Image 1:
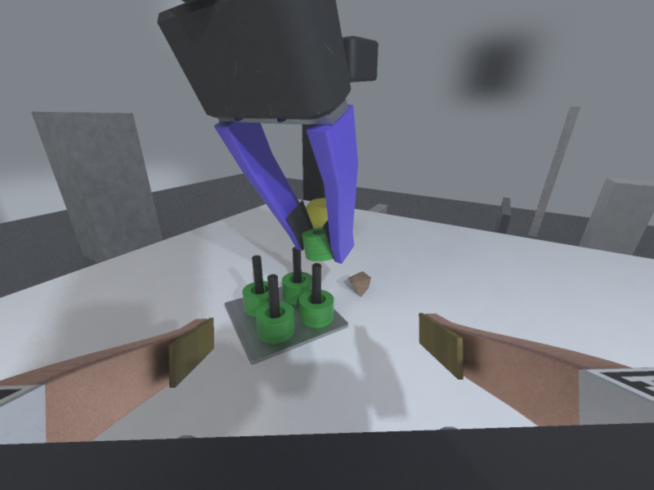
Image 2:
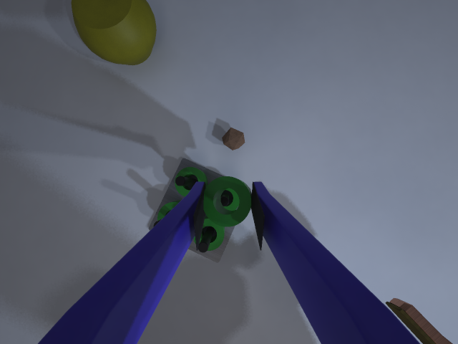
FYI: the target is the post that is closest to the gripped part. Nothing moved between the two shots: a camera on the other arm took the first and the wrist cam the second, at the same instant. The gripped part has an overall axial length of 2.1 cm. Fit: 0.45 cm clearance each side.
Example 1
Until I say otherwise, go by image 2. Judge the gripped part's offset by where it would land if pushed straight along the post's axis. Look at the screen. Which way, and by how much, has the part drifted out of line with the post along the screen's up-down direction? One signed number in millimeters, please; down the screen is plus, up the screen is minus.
-3 mm
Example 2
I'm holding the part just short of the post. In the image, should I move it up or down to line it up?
down
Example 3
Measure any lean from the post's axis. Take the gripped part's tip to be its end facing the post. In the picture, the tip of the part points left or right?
right
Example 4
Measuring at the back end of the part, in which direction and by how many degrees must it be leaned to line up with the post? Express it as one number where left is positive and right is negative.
-11°
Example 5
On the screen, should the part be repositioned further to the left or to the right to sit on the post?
It should be repositioned further to the left.
